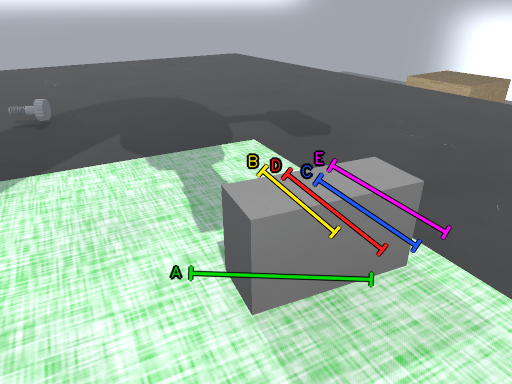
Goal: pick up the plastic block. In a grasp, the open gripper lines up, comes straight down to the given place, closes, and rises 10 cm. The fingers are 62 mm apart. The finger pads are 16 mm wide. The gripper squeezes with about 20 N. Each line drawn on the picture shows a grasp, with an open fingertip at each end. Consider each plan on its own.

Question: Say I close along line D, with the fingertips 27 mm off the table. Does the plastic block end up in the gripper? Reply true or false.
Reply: true

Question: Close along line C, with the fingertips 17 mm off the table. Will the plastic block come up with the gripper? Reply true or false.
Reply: true

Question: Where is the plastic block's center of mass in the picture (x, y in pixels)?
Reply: (319, 227)

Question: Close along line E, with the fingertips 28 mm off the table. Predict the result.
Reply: It's held firmly, and lifts cleanly.
